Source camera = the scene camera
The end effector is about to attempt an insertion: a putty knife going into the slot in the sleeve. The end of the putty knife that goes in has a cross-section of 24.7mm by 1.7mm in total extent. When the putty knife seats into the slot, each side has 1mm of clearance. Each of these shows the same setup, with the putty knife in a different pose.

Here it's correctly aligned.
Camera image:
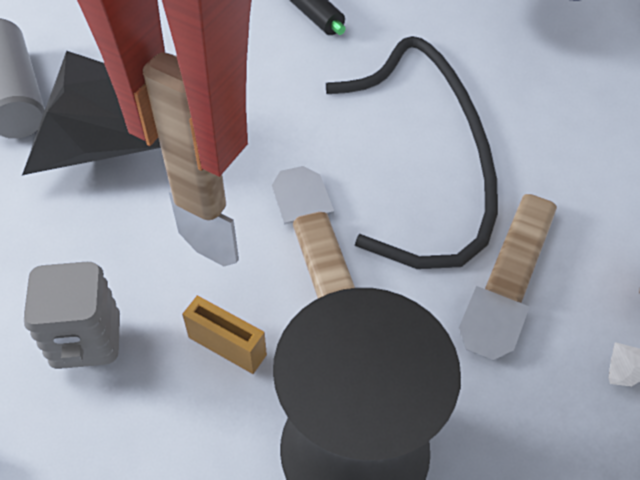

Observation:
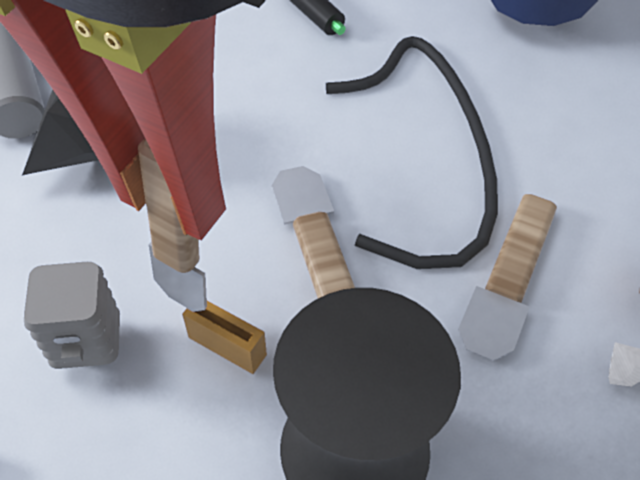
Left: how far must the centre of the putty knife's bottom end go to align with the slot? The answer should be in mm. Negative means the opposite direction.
-15
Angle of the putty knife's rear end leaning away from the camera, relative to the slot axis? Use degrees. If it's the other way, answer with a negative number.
0
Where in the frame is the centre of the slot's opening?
x=222, y=322

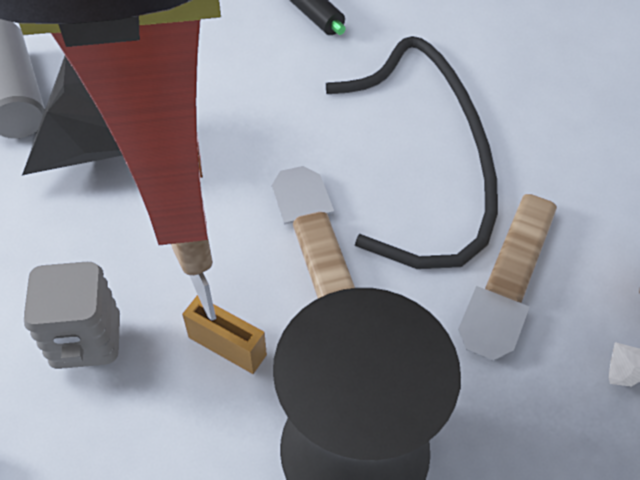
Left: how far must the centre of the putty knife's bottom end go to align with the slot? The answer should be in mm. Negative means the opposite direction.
-6
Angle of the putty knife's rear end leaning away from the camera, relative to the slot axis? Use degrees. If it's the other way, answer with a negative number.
0
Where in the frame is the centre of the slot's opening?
x=222, y=322

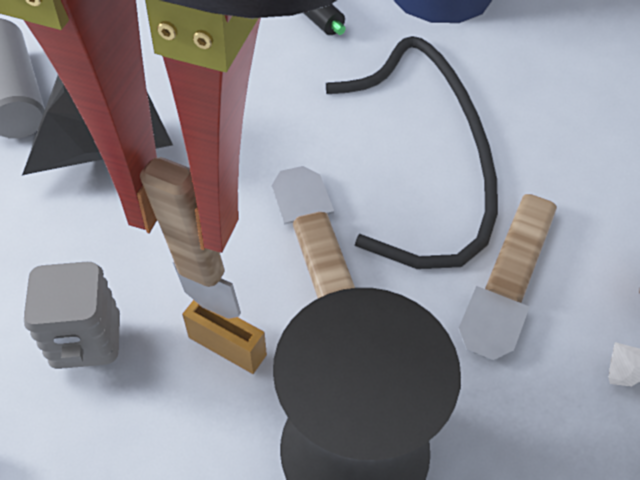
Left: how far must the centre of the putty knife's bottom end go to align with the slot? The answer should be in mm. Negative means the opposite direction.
-2
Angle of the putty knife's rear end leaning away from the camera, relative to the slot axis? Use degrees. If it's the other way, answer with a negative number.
-1
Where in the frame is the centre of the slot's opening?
x=222, y=322

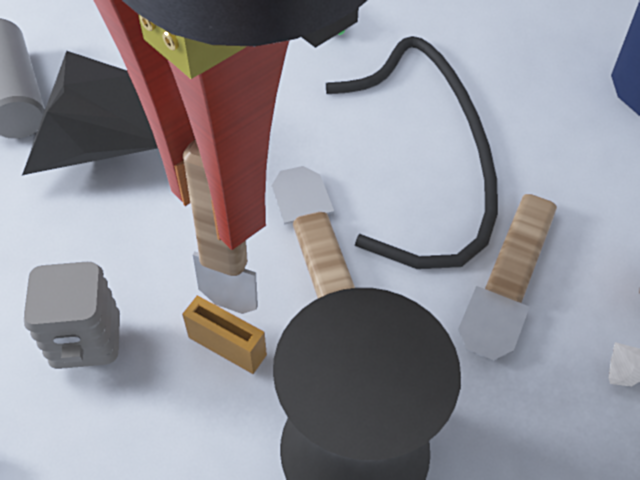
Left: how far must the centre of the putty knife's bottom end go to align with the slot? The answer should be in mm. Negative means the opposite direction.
3
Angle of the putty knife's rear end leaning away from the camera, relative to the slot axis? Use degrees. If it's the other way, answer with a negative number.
1
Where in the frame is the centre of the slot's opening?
x=222, y=322

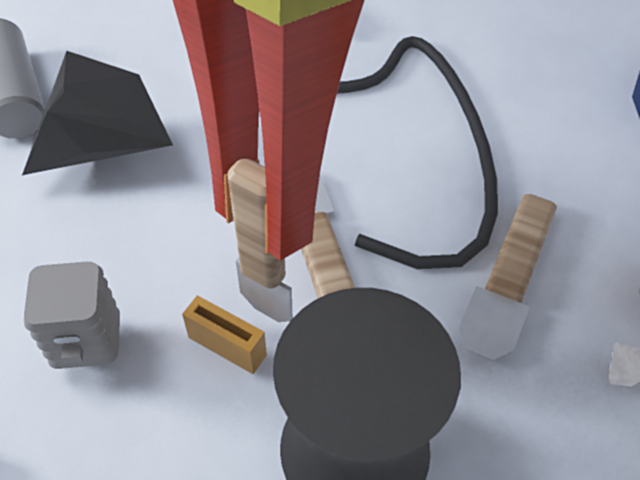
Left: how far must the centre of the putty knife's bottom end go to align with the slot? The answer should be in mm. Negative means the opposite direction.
18
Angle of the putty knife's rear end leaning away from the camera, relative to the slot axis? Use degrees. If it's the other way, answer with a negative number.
0
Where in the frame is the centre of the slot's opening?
x=222, y=322
